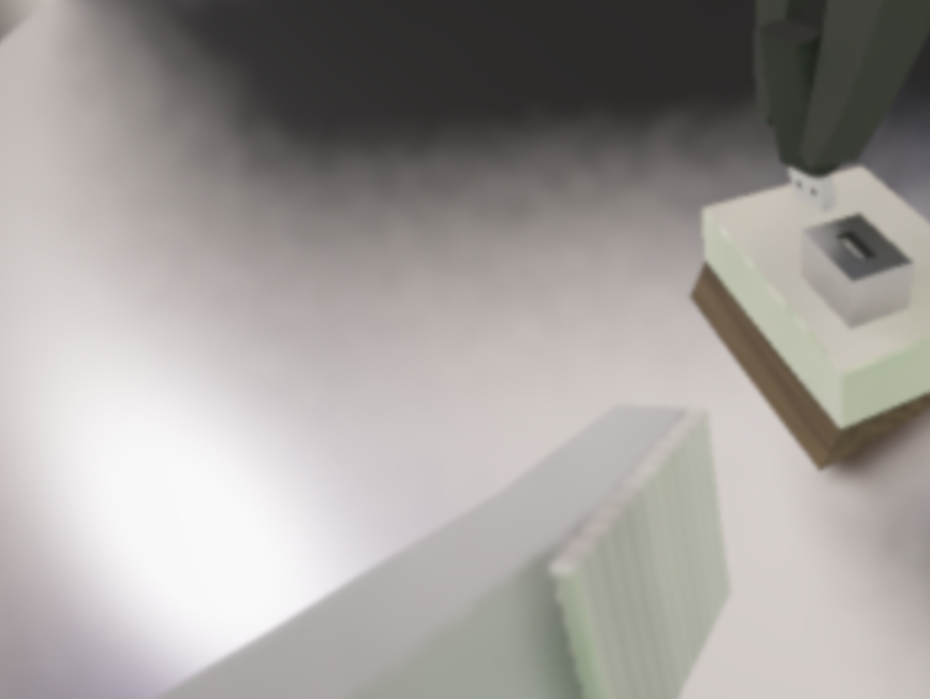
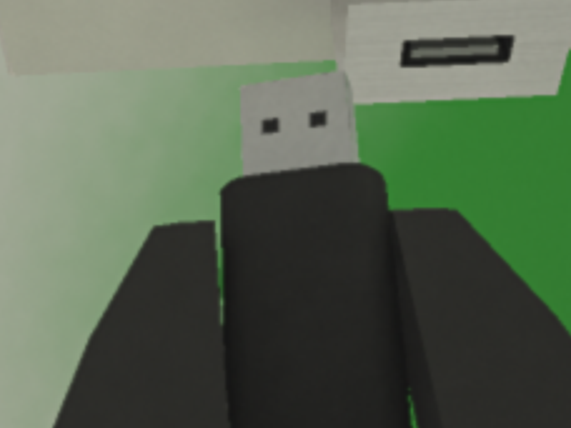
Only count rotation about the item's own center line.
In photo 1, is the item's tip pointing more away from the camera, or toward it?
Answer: away

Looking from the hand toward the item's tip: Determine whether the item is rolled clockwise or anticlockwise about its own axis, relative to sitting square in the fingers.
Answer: anticlockwise
